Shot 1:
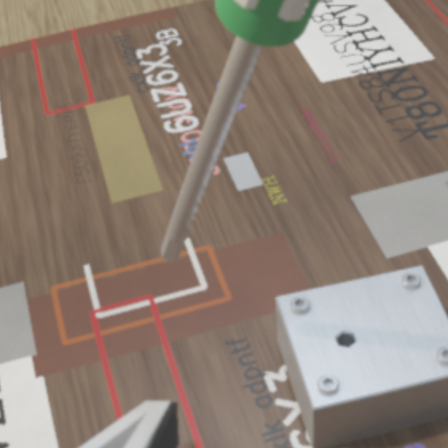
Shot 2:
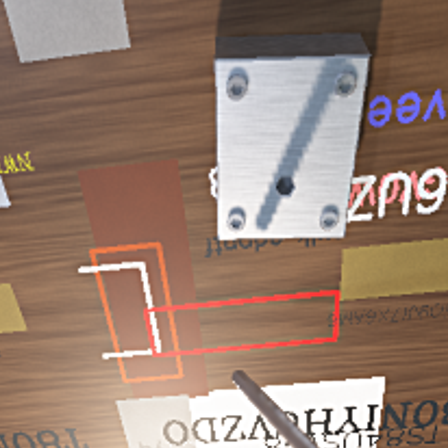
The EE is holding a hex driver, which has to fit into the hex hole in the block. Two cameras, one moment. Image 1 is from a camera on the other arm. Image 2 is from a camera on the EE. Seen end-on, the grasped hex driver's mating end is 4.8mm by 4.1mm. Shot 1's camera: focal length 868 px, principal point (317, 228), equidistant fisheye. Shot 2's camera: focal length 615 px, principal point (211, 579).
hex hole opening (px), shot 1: (345, 339)

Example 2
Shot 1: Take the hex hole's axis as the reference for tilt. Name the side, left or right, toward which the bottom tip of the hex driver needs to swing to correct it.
right

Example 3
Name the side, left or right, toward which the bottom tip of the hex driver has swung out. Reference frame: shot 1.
left
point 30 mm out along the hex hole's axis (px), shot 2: (292, 236)
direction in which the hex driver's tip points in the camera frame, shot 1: [-0.31, 0.48, 0.82]
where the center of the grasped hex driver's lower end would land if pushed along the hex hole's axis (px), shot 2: (237, 321)
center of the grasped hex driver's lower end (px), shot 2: (238, 376)

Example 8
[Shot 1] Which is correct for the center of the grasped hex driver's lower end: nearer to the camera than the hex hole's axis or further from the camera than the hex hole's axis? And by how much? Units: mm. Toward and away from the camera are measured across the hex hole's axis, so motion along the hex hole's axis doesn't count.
5.9 mm further

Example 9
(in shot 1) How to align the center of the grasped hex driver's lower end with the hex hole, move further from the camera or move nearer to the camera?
nearer
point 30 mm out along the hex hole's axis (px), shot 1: (348, 260)

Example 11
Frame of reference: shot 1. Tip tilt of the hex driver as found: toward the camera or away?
As found, the tip is tilted 16° away from the camera.

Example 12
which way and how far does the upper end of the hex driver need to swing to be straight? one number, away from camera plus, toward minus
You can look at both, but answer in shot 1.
+16°
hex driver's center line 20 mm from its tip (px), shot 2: (261, 401)
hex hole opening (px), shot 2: (285, 187)
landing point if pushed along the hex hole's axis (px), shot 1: (184, 333)
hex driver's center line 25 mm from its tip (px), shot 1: (189, 200)
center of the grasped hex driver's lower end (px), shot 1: (169, 253)

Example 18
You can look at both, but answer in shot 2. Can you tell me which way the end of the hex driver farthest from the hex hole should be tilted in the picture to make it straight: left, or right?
Left

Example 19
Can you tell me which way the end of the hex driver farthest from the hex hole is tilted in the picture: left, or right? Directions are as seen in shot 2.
Right
